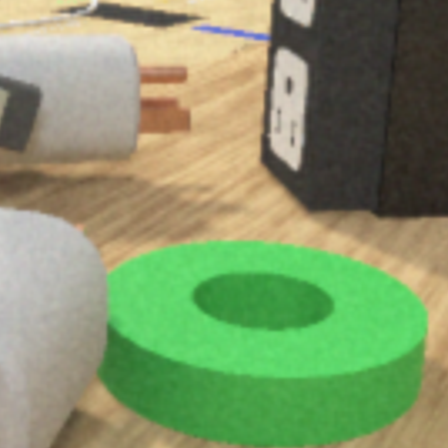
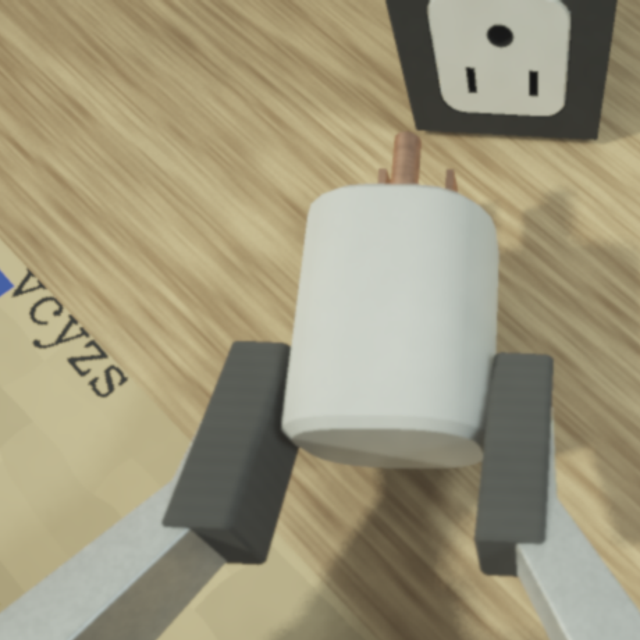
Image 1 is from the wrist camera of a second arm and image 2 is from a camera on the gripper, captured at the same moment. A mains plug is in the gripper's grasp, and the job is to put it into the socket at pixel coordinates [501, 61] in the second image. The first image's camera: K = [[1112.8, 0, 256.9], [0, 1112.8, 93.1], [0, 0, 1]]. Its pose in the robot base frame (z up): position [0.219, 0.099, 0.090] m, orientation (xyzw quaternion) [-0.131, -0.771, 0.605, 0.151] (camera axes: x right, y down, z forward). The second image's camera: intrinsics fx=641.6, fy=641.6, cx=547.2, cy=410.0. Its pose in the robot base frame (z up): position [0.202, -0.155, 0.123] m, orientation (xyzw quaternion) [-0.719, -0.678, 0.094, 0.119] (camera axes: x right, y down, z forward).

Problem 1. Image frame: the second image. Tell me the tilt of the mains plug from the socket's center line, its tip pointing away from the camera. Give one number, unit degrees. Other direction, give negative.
-1
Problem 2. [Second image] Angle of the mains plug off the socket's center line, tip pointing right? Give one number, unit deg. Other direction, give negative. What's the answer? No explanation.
-2
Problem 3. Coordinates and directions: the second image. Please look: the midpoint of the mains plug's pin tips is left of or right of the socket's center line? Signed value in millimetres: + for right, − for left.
-14.3
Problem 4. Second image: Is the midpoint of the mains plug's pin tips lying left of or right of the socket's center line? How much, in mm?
left, 14.3 mm
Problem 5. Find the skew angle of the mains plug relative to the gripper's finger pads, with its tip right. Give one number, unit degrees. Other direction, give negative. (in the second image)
-2
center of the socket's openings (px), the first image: (287, 108)
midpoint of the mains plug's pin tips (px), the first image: (184, 95)
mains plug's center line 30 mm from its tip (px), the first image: (71, 98)
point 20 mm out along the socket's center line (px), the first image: (212, 107)
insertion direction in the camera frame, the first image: [0.96, 0.01, 0.29]
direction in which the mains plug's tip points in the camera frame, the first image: [0.95, -0.02, 0.33]
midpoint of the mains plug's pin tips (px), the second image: (414, 160)
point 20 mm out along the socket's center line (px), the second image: (494, 145)
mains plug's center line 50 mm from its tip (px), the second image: (395, 419)
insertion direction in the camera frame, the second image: [0.04, -0.95, 0.30]
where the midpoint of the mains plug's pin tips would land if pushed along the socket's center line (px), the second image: (427, 58)
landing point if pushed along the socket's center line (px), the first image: (270, 95)
